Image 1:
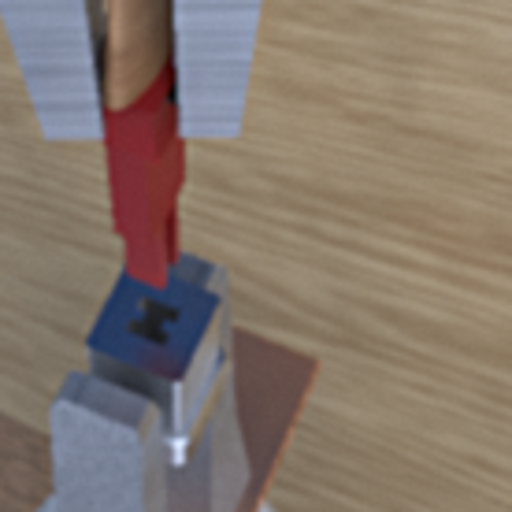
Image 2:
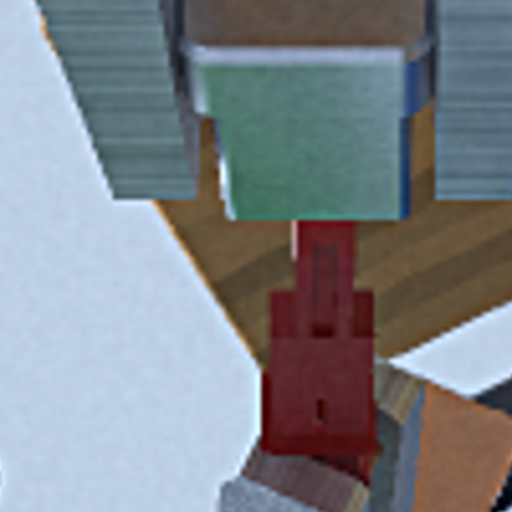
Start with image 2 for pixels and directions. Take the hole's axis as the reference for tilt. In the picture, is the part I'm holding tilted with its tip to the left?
No
